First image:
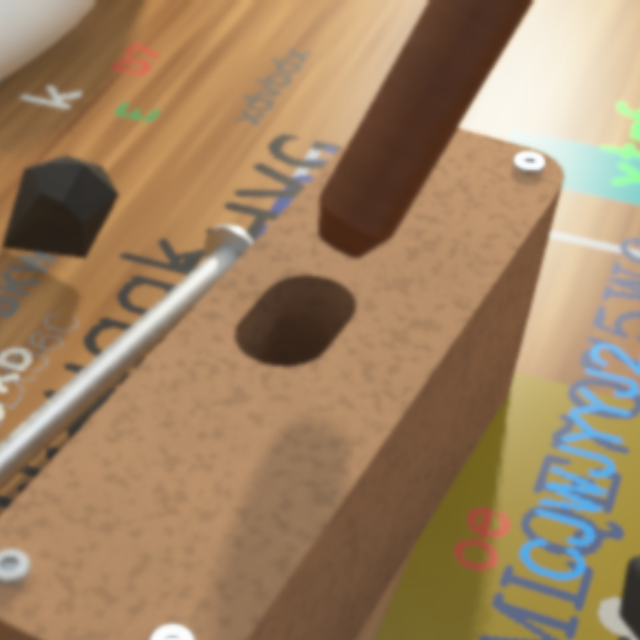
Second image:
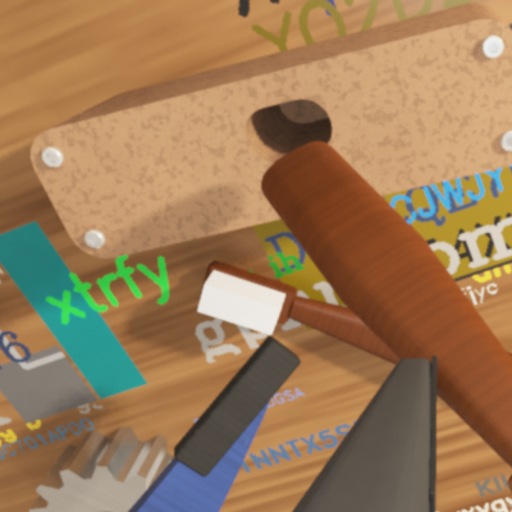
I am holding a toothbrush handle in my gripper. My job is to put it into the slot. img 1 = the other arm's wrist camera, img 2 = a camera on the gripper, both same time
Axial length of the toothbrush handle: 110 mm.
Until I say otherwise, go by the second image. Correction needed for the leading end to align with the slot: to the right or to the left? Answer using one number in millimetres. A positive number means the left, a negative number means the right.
+2.6

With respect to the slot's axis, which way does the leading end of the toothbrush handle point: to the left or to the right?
left

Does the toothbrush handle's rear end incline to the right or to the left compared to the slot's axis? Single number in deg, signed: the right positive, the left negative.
+29

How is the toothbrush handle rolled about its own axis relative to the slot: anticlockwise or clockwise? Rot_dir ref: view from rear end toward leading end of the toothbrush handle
anticlockwise

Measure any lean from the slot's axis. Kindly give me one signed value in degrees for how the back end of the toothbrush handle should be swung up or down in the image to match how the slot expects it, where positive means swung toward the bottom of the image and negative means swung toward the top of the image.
-9°

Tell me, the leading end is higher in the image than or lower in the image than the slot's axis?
lower

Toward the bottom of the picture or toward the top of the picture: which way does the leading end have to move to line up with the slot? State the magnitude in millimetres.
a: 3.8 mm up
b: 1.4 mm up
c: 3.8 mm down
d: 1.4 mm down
a

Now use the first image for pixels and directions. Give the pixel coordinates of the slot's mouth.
(296, 319)

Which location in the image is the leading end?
(342, 241)

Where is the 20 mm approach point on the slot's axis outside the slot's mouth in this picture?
(307, 175)

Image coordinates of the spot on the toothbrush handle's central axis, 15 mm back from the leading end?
(412, 121)

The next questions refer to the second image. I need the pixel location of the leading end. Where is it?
(292, 165)

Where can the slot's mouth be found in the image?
(288, 131)

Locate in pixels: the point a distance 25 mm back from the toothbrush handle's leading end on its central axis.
(342, 223)

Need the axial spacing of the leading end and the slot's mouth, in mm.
11.8

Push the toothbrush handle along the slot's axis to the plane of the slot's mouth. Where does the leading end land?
(302, 149)

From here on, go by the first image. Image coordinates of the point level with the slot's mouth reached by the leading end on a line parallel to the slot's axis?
(334, 322)

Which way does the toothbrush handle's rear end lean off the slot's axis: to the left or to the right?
right
